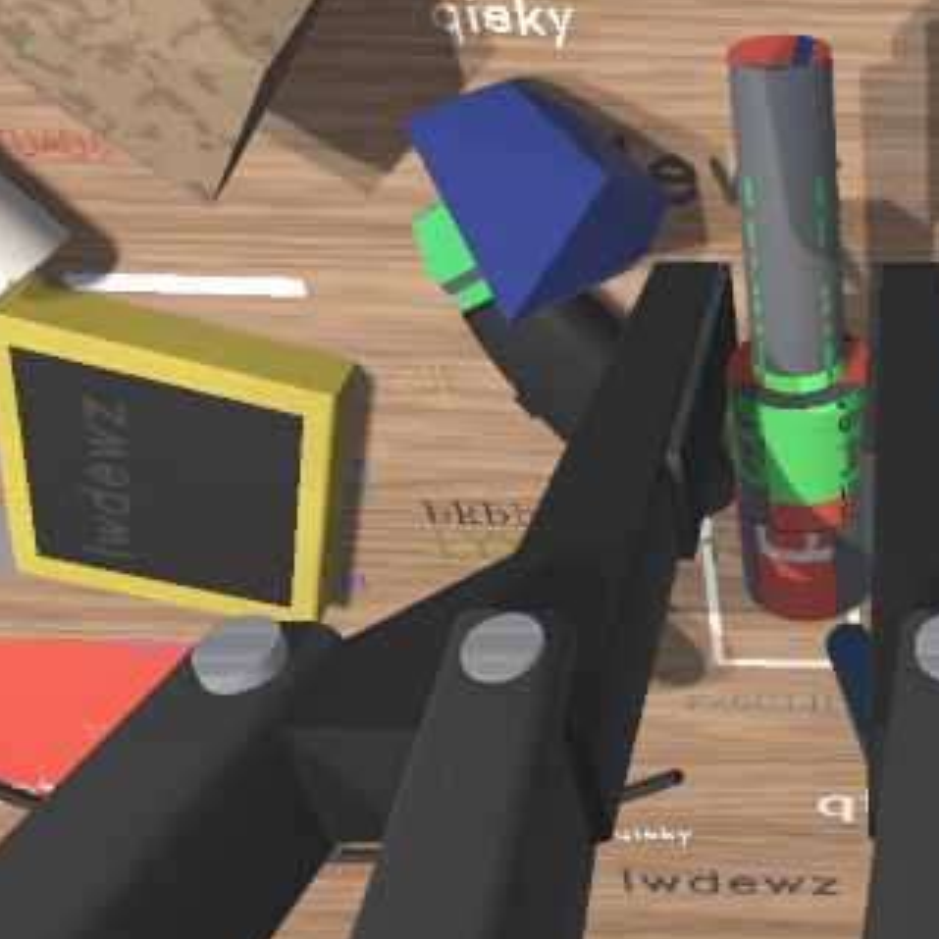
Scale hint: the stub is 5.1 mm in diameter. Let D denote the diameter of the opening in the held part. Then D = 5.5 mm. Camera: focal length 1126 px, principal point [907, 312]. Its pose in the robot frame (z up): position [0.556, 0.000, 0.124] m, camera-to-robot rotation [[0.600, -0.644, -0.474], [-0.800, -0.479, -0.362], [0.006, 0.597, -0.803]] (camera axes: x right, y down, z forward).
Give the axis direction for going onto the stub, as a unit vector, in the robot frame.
[-0.68, -0.73, 0.00]
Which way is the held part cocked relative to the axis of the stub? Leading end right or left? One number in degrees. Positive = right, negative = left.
-11
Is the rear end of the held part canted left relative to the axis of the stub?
No
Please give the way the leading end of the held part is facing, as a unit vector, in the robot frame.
[-0.80, -0.60, 0.07]
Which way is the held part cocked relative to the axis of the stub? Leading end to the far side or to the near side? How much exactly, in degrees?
1 degree to the near side
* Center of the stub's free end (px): [845, 635]
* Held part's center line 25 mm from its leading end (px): [800, 381]
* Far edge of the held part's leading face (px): [797, 526]
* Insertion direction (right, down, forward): [0.17, 0.79, 0.59]
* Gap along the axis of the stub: 11.2 mm
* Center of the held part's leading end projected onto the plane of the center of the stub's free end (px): [834, 636]
